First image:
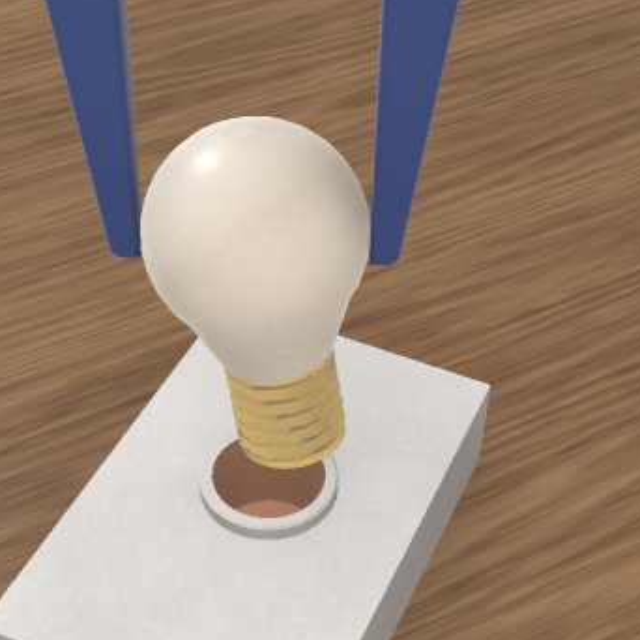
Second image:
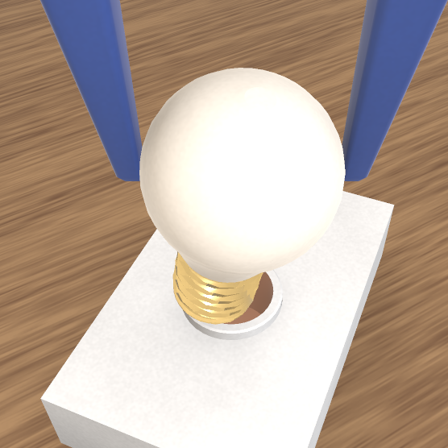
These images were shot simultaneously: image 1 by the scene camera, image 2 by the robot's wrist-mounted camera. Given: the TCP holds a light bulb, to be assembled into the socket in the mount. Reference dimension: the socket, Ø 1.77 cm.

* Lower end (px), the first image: [293, 435]
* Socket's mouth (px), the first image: [268, 473]
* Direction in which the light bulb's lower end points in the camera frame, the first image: [0.13, 0.80, 0.59]
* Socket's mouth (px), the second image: [231, 289]
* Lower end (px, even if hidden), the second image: [213, 288]
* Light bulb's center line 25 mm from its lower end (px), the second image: [231, 216]
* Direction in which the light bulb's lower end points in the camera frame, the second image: [-0.15, 0.57, 0.81]
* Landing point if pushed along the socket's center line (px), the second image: [214, 303]
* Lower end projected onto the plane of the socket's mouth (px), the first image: [293, 457]
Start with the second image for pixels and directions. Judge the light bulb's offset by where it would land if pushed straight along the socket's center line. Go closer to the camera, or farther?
Farther.
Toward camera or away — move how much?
3.4 mm away from the camera.
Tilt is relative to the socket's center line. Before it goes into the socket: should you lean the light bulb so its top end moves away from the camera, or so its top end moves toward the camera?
away
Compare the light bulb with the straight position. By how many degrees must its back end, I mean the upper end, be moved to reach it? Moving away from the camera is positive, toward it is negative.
+8.2°
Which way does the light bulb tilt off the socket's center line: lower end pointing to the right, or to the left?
Left
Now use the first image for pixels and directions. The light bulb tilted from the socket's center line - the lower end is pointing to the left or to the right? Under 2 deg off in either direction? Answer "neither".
Right
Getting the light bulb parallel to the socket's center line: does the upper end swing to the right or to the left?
Right
